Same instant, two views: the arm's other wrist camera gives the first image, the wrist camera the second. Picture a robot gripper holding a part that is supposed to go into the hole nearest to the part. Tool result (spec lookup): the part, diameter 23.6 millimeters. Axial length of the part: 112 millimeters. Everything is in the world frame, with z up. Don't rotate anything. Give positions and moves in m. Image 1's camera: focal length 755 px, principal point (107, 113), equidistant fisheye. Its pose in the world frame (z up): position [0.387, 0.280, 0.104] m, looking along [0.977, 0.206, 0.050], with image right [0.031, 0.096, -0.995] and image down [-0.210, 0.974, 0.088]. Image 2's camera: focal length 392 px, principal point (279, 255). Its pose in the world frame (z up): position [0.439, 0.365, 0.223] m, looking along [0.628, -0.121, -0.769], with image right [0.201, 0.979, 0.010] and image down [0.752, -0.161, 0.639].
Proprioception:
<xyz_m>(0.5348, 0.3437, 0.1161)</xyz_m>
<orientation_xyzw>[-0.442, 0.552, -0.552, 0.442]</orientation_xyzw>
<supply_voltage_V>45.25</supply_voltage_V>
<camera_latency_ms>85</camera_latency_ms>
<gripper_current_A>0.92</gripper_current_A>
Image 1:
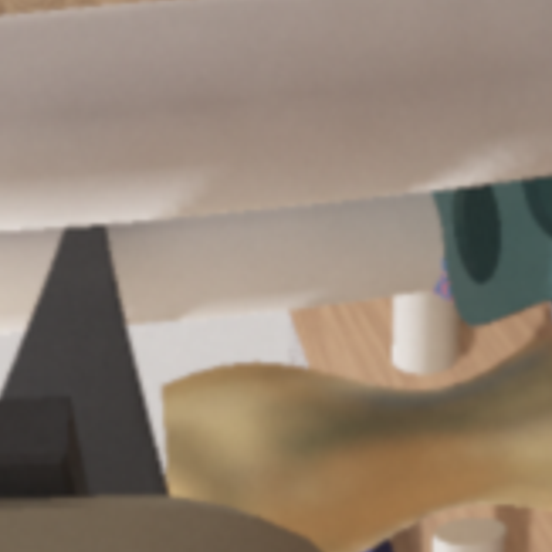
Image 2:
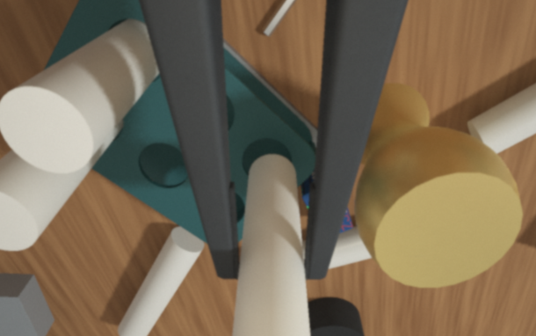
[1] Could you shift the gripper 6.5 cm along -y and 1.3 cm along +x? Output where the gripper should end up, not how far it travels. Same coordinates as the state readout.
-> (0.5478, 0.2787, 0.1161)
